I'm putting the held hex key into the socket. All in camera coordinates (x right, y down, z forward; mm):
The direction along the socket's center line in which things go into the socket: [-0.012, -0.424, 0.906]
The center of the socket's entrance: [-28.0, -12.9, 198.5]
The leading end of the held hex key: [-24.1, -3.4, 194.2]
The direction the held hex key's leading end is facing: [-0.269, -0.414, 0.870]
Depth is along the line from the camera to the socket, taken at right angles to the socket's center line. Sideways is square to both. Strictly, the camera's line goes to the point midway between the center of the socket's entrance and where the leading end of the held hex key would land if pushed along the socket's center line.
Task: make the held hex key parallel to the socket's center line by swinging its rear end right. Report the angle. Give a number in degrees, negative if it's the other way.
-14
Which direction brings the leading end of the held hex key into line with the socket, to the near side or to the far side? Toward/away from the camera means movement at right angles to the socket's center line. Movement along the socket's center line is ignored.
near side
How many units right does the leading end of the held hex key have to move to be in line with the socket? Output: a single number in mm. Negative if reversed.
-5.7
